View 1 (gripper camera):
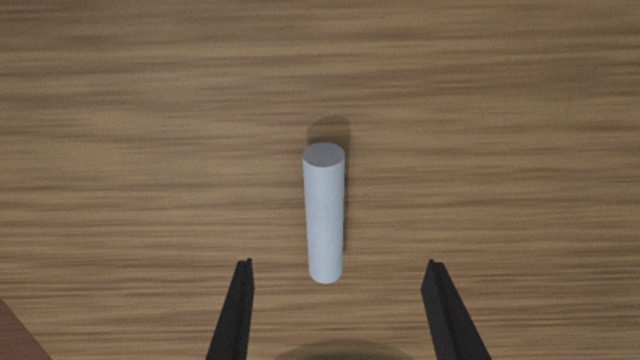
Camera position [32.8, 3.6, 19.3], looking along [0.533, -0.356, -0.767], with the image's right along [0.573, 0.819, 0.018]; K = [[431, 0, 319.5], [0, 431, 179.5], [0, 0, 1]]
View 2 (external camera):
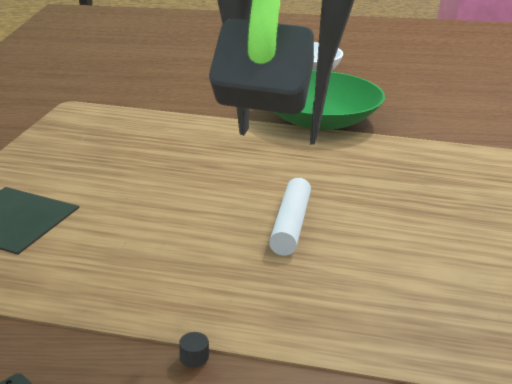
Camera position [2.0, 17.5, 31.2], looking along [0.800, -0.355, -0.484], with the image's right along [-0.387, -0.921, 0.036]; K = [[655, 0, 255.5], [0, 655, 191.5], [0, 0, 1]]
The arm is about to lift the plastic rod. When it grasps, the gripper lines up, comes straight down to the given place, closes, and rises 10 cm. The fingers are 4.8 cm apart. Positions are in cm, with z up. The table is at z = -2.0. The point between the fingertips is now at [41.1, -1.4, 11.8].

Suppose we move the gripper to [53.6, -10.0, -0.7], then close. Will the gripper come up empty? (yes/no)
no
